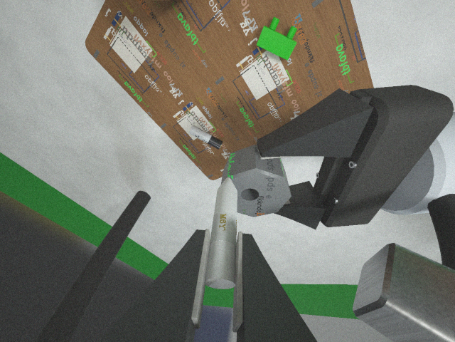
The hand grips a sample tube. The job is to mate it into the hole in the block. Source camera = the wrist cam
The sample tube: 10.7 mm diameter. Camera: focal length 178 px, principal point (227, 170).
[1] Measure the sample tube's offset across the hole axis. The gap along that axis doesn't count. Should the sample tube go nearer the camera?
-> No

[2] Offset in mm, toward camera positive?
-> 18.8 mm

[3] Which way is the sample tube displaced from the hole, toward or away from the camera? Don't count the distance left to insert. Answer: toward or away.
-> toward

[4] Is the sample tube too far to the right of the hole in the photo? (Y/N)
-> N

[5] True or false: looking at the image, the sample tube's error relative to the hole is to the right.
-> False

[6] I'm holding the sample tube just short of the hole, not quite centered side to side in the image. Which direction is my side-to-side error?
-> Leftward.
